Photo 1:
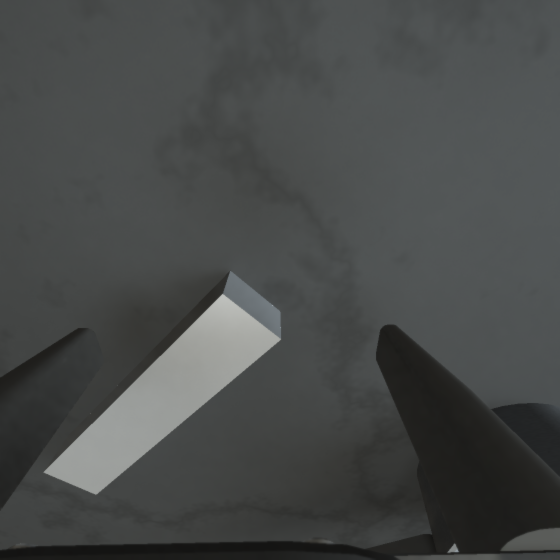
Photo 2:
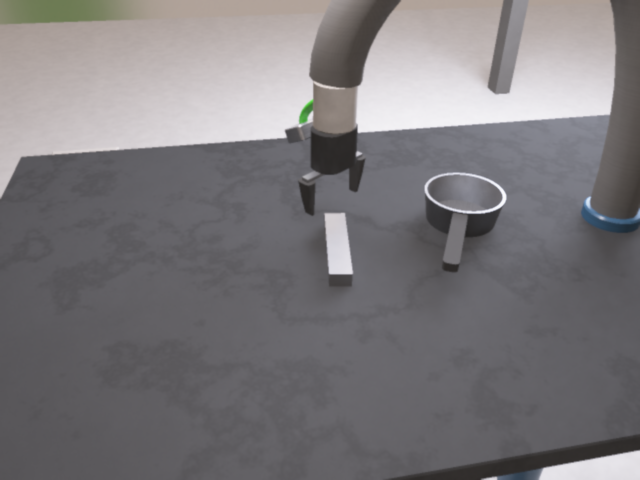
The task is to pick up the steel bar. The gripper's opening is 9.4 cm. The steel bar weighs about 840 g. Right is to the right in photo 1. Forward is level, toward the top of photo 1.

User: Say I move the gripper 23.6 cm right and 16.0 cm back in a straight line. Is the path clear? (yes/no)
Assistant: no
